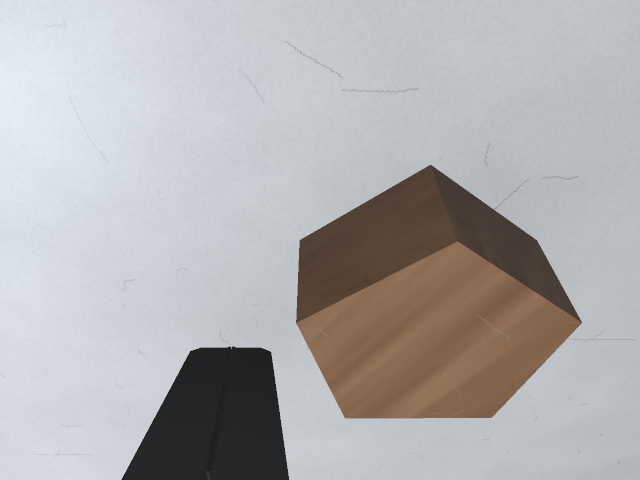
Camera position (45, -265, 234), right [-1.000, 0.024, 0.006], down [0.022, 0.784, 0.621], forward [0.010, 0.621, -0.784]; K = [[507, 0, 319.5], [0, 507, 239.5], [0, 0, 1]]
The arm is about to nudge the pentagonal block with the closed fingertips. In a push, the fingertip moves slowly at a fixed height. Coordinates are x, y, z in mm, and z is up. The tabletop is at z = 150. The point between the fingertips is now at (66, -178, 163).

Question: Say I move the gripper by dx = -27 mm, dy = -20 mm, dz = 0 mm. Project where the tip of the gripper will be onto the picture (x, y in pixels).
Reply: (357, 283)

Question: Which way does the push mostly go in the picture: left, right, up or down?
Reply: right

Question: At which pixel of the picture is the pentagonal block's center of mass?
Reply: (422, 307)

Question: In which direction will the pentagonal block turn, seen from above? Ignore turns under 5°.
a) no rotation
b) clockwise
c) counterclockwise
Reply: b

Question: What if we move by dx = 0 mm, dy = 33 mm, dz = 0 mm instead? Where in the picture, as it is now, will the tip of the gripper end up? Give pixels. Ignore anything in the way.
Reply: (249, 435)

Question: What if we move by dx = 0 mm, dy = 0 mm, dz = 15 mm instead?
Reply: (222, 414)

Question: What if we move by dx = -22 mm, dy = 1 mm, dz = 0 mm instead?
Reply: (333, 354)

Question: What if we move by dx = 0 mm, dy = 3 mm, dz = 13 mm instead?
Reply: (226, 417)
